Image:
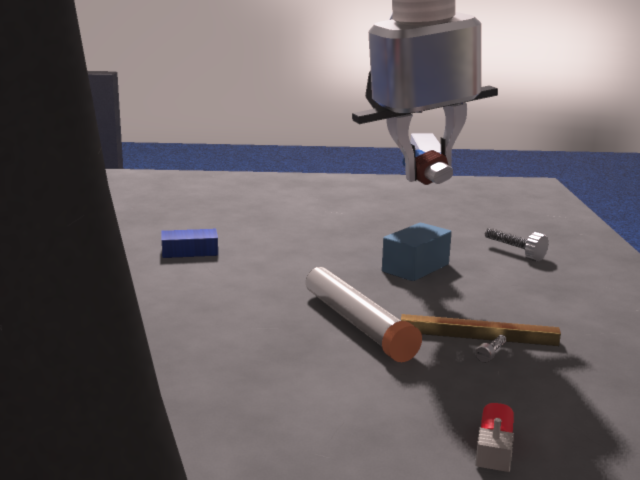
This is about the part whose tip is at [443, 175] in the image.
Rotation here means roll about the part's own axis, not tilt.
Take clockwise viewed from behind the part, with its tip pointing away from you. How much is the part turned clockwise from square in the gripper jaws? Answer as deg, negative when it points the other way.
13.2
